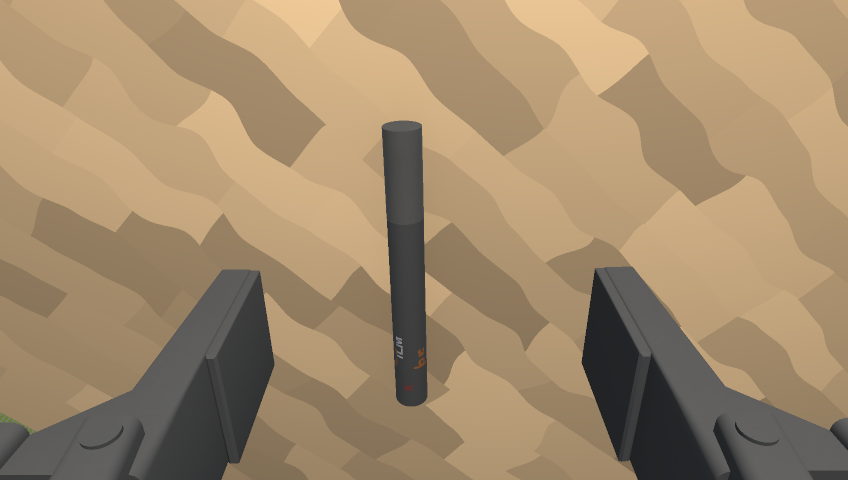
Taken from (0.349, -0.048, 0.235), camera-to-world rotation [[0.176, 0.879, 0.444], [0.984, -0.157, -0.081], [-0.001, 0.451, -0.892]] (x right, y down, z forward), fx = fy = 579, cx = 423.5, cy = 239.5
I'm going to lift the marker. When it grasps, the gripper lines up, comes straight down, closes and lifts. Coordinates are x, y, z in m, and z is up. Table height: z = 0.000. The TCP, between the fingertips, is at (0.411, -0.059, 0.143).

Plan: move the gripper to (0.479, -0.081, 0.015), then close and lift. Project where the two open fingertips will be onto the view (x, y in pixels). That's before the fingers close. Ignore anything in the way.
(335, 285) and (473, 284)

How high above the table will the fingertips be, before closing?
0.015 m

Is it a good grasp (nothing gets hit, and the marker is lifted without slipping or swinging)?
No.
